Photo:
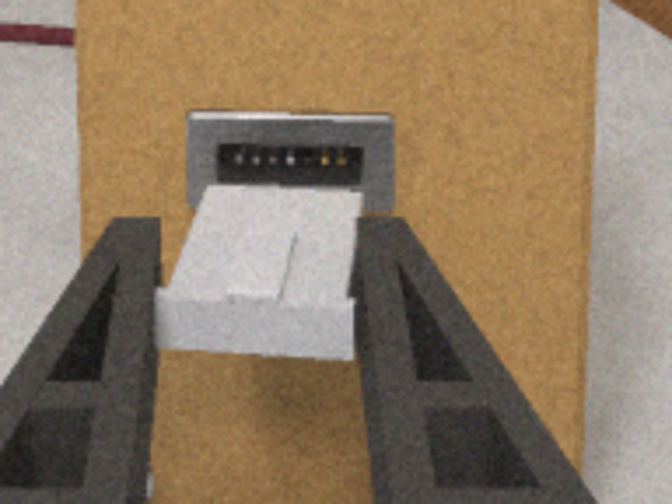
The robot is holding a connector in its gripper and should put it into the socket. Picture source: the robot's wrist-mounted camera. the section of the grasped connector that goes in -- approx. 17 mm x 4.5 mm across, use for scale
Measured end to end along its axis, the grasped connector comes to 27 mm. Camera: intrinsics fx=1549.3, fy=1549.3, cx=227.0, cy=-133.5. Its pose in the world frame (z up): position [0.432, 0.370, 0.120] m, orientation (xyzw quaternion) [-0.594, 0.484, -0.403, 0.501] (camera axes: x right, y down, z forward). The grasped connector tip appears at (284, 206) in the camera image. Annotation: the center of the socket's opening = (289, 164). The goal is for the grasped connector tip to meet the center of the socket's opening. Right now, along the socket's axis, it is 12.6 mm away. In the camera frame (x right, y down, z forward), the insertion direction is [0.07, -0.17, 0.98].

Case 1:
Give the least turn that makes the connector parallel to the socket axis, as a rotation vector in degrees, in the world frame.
[0, 2, 4]
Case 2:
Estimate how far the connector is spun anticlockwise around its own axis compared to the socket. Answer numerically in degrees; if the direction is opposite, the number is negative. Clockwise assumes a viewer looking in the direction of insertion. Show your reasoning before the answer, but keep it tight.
Across its tip, its midline runs from (207, 202) to (362, 210)
Matched to the socket, that would run from (207, 202) to (362, 210)
So it's rolled about 0°
Answer: 0
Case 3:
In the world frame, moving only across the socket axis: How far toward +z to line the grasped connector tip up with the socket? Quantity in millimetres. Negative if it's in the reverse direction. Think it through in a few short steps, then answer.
Move to the right ≈ 0.1 mm, along [0.13, -0.99, -0.09]
Move away from the viewer ≈ 0.0 mm, along [-0.01, 0.09, -1.00]
z: 0.1 × -0.09 + 0.0 × -1.0 = 0.0 mm
Answer: 0.0
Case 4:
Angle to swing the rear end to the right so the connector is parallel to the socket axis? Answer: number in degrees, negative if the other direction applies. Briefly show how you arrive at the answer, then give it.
Tip at (284, 206)
20 mm back along its center line: (262, 292)
If it were straight, that would be at (276, 287)
The difference has a component of 14.0 px to the left
At about 10.41 px/mm, that's 14.0 / 10.41 = 1.3 mm
Its rear end leans asin(1.3 / 20) = 4° that way, so its tip points to the right
Answer: 4
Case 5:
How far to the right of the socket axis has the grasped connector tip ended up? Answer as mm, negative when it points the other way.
-0.1
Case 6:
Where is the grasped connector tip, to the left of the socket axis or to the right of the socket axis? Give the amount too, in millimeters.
Left, 0.1 mm
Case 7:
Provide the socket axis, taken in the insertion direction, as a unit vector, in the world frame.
[0.99, 0.13, 0.00]
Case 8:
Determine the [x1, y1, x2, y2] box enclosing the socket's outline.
[215, 143, 364, 186]
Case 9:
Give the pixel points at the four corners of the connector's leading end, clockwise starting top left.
(207, 183), (363, 191), (362, 230), (207, 221)
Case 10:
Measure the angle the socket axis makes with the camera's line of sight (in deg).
21 deg
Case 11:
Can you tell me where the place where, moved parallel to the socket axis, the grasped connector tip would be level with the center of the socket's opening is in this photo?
(288, 164)
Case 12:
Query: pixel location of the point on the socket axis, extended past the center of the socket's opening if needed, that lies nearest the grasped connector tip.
(285, 206)
